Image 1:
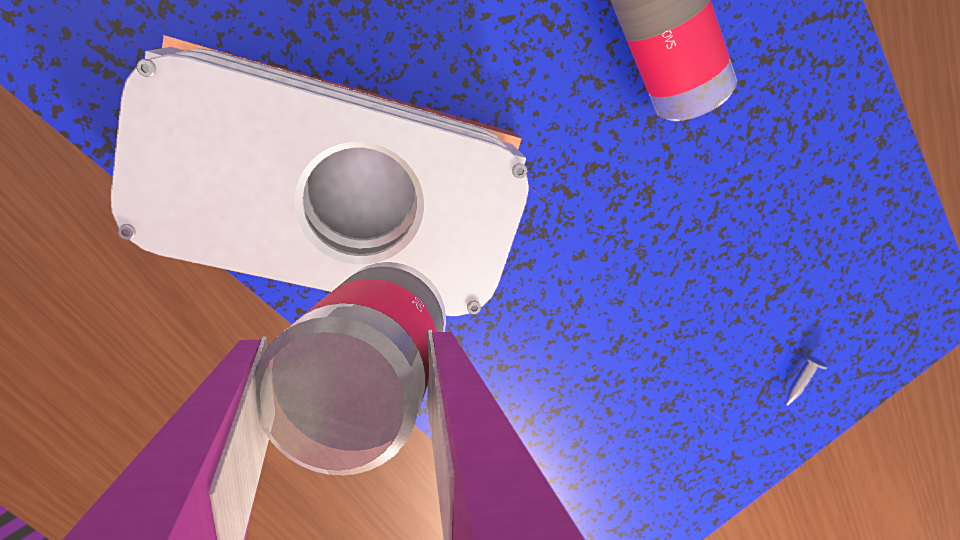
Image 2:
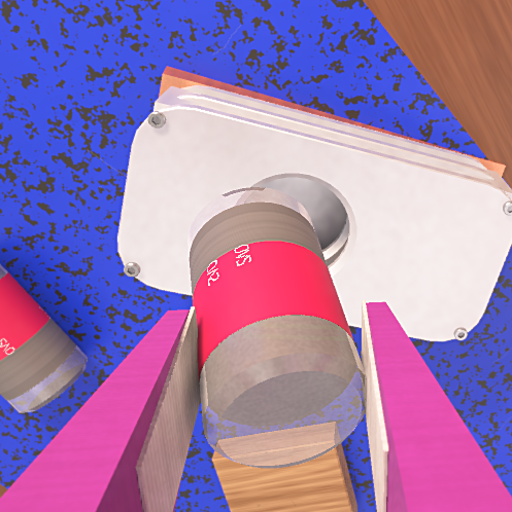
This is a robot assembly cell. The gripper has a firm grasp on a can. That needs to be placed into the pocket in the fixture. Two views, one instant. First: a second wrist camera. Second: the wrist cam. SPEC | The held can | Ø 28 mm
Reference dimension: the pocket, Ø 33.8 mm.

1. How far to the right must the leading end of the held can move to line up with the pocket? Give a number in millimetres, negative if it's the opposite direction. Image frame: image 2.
10.7
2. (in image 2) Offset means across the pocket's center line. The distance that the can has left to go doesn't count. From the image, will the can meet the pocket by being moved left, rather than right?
No
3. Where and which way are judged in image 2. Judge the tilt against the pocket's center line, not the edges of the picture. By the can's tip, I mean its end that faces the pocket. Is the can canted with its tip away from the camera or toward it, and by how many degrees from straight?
Tip toward the camera, 10.0°
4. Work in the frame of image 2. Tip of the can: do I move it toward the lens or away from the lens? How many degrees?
Away from the lens, 10.0°
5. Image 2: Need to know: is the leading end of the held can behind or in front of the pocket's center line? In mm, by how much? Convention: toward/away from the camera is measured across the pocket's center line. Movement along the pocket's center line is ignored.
15.5 mm in front
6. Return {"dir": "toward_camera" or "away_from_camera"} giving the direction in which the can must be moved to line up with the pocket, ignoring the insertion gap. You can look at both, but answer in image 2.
{"dir": "away_from_camera"}
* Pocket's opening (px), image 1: (360, 205)
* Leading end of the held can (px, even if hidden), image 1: (391, 315)
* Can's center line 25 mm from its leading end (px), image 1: (369, 346)
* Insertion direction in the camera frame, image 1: [-0.13, -0.37, 0.92]
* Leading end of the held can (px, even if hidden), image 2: (251, 234)
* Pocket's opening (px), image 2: (293, 232)
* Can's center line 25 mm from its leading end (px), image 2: (266, 305)
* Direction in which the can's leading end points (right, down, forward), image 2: [-0.31, -0.57, 0.76]
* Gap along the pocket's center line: 38.6 mm
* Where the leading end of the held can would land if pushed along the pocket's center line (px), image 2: (263, 179)
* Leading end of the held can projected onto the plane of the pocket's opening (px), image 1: (388, 258)
